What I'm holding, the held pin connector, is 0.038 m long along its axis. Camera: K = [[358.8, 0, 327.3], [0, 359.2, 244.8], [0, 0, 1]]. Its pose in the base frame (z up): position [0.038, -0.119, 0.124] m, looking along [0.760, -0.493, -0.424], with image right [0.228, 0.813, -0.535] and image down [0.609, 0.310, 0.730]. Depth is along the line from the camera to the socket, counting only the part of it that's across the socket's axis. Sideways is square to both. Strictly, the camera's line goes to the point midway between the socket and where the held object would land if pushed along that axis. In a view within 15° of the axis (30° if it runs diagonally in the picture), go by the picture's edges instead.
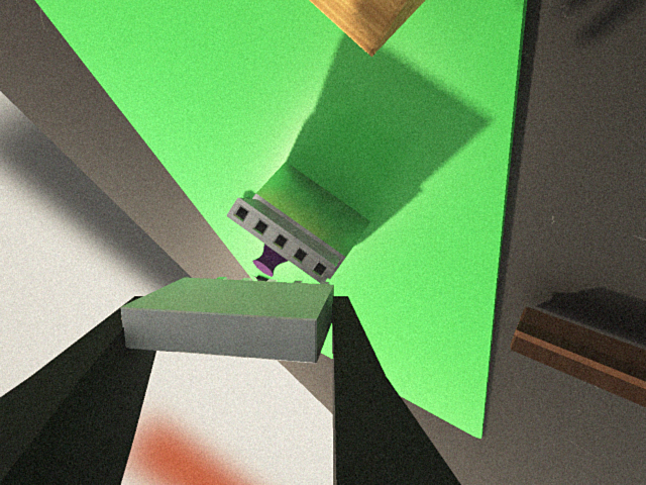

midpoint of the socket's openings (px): x=280, y=240
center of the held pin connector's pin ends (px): x=273, y=283
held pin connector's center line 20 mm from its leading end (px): x=248, y=304
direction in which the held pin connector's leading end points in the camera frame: [0.15, -0.17, 0.97]
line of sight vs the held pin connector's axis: 23°

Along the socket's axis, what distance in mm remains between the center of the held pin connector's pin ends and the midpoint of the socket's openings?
Can't tell exactly when looking along the axis: roughly 7 to 20 mm. A side view would help.
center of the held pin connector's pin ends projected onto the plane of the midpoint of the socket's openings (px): x=281, y=276

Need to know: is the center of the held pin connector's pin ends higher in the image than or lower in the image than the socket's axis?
lower

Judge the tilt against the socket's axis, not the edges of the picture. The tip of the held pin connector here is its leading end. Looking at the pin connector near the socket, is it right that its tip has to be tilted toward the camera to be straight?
No

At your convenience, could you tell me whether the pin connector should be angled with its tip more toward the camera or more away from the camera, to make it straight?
Away

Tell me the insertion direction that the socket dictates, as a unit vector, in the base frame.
[0.72, -0.43, -0.55]

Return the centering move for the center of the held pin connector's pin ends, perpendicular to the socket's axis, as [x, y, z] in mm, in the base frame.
[-8.1, -3.4, -8.0]

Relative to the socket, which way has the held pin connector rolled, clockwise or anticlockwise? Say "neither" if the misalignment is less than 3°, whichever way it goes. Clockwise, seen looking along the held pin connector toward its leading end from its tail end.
anticlockwise

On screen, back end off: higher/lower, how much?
Lower, 2°

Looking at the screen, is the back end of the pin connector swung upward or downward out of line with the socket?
downward
